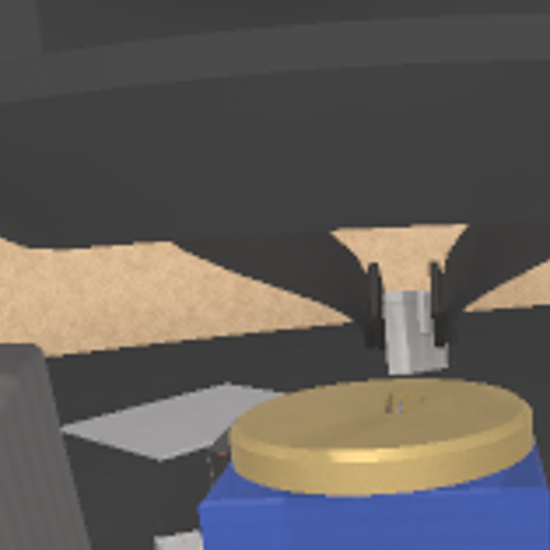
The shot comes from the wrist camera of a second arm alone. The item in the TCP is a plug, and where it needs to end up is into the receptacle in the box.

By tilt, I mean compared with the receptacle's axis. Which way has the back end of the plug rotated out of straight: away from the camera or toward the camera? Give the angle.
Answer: Away from the camera, 9°
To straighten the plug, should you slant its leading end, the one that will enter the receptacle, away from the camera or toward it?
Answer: away
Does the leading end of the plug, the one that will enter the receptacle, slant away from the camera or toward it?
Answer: toward
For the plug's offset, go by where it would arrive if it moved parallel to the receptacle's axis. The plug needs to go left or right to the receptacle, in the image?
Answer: Left
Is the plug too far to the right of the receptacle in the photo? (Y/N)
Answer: Y
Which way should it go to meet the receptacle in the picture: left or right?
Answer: Left
